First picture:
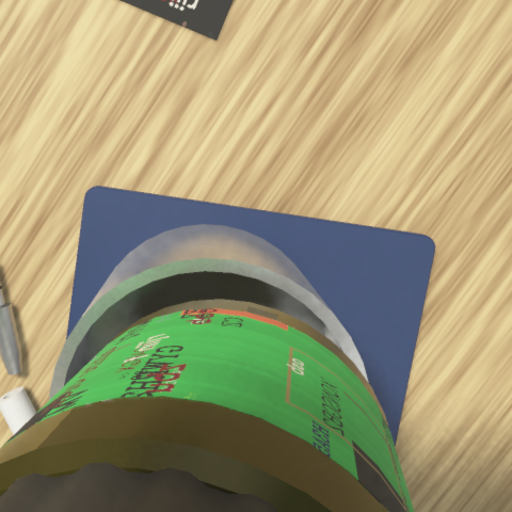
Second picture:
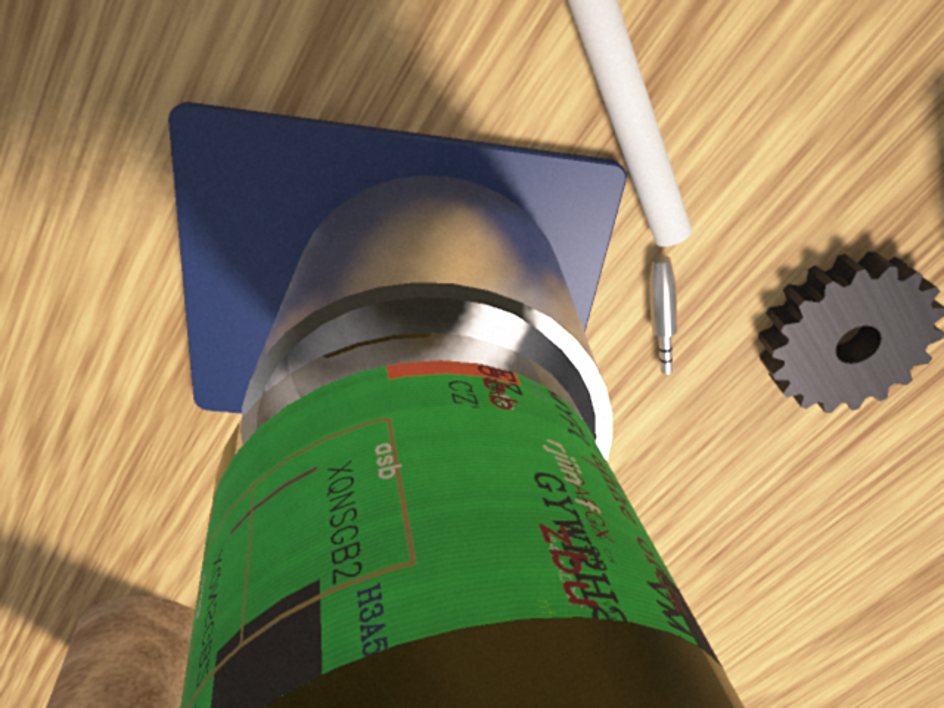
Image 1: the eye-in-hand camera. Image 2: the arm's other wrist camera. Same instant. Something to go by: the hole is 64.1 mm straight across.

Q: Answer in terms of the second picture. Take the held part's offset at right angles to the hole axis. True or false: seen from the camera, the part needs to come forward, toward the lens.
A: False
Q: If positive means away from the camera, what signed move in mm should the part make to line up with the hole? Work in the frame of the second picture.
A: +2 mm
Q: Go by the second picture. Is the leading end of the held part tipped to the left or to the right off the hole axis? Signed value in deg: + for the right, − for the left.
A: -9
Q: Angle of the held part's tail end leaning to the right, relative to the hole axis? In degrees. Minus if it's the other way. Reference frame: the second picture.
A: 9
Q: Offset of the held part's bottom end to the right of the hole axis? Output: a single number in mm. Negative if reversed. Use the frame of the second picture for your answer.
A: -3
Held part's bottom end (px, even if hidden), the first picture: (225, 454)
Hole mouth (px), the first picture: (208, 417)
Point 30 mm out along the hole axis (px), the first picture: (210, 493)
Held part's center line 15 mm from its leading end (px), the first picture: (214, 494)
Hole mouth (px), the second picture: (429, 447)
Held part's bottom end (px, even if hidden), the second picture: (409, 483)
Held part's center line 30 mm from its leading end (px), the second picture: (439, 636)
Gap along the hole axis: 12 mm
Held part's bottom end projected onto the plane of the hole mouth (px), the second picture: (412, 439)
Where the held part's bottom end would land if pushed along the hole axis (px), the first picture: (222, 427)
